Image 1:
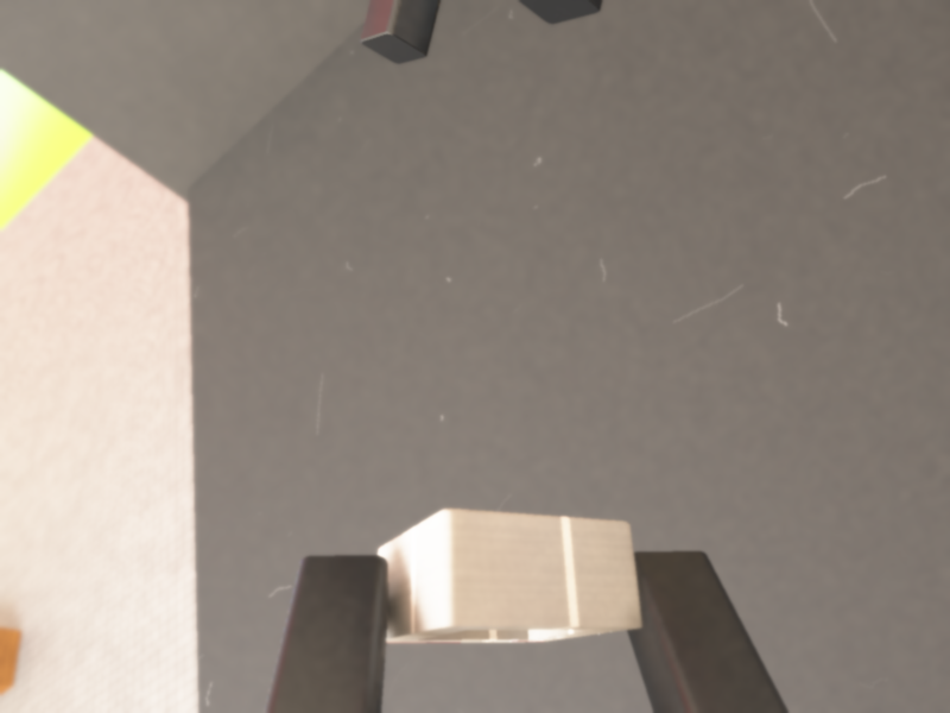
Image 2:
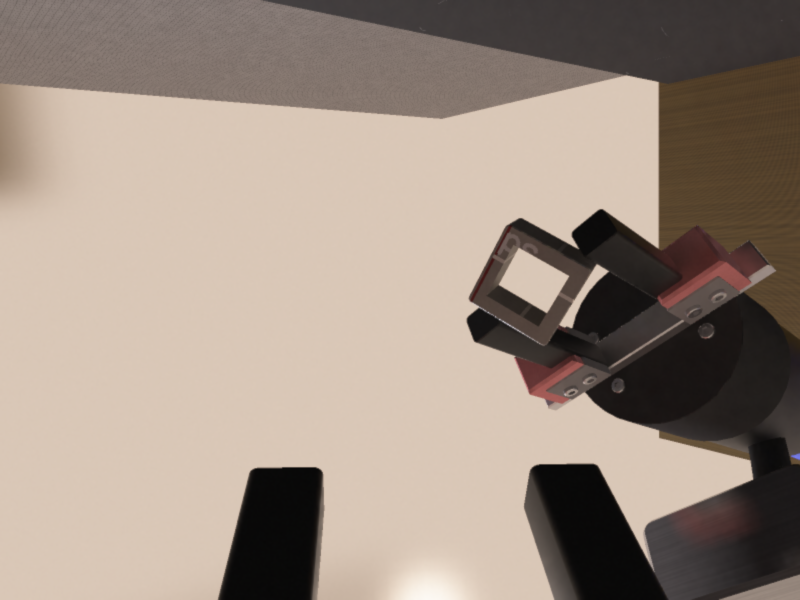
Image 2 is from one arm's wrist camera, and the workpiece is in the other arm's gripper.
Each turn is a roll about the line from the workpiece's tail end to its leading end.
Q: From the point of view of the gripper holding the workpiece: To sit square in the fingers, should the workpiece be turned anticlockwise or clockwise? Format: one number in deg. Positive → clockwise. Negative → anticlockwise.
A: -21

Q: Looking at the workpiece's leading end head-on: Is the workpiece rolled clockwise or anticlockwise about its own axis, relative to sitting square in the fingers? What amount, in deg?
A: Anticlockwise, 21 deg
